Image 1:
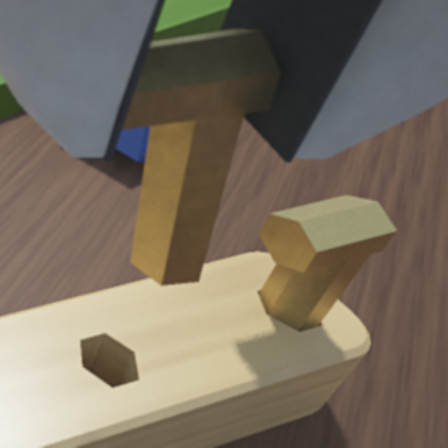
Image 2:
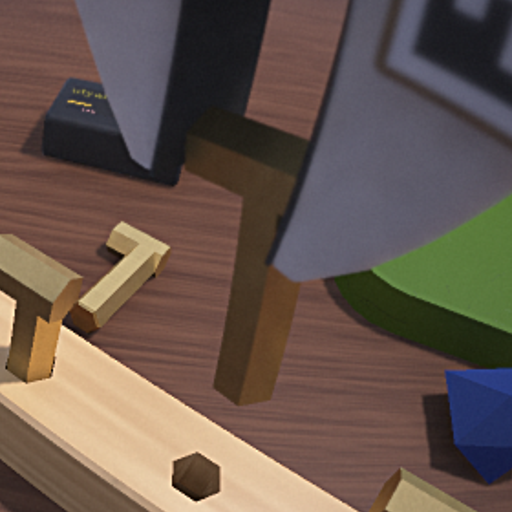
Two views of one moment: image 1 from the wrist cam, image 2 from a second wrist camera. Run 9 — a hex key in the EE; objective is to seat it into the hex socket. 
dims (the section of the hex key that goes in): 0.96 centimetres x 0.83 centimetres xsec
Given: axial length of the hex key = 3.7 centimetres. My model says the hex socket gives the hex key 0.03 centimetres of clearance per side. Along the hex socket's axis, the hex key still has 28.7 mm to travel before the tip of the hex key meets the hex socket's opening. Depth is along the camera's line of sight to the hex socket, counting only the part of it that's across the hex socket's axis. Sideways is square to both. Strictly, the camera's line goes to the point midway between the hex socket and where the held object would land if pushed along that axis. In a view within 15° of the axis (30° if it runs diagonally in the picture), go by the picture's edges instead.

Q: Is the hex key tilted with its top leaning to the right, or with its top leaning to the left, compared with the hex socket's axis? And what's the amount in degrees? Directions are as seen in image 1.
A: left, 7°
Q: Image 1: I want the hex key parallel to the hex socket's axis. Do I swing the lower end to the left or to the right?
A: left
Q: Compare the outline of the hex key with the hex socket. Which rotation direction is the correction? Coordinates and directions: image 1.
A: Counterclockwise
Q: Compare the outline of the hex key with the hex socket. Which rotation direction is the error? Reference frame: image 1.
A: Clockwise
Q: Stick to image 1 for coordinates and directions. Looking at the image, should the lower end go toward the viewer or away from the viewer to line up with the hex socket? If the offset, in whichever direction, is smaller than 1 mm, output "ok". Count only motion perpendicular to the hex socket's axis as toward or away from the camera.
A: away
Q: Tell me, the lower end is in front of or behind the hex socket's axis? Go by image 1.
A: in front
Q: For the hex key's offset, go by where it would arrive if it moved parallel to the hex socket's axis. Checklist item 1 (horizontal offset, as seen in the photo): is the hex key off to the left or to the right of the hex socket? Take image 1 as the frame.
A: Right
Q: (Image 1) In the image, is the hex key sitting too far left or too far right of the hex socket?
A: Right
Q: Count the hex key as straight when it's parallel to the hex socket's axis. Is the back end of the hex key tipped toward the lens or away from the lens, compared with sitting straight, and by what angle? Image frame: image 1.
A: Toward the lens, 9°
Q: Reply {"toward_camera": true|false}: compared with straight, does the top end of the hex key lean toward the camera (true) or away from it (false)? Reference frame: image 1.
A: {"toward_camera": true}
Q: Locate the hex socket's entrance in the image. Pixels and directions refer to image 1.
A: x=108, y=359
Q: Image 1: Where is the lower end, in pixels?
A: x=165, y=260
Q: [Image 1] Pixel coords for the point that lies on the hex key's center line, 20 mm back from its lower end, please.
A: x=186, y=157
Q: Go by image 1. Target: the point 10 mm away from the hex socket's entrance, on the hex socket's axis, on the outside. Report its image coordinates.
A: x=124, y=323
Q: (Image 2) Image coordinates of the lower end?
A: x=244, y=384
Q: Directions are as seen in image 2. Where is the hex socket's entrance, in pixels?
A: x=196, y=476
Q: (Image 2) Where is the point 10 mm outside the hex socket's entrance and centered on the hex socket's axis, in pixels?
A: x=216, y=446
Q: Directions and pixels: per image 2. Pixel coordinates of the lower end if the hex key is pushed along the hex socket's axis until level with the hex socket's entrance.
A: x=183, y=484
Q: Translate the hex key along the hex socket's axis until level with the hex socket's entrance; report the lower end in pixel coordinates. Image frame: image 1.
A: x=113, y=376
